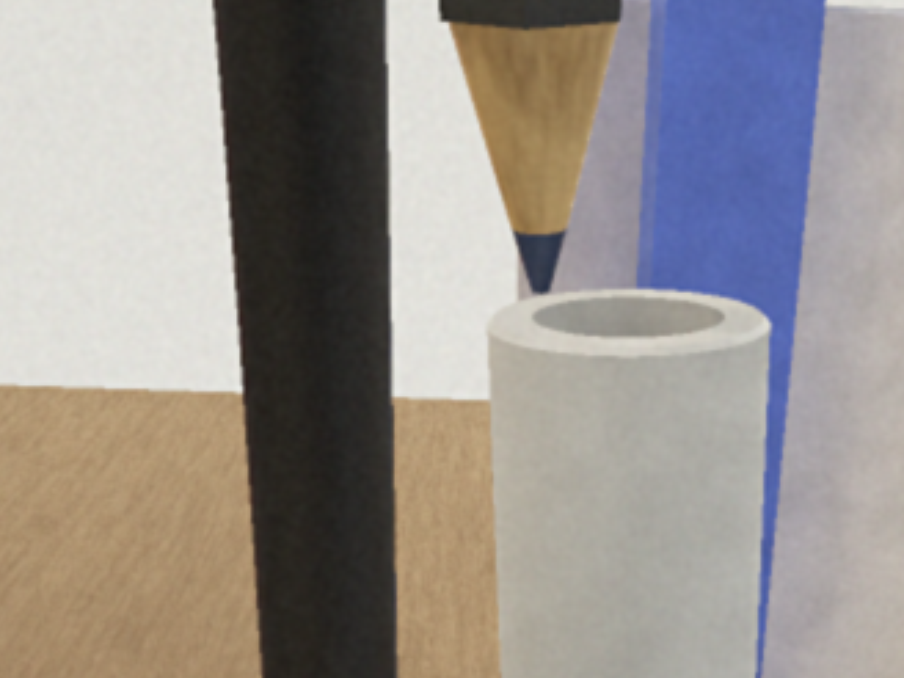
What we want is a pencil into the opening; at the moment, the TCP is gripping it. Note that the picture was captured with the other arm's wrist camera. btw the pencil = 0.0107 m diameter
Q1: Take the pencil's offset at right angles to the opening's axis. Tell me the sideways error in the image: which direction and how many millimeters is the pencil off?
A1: Left, 5 mm
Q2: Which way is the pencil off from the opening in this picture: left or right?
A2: left
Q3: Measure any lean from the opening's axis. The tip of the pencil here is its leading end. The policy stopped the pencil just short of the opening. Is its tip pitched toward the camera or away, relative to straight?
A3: Its tip is pitched away from the camera.
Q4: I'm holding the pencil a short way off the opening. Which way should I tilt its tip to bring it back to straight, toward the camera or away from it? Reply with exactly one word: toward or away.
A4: toward
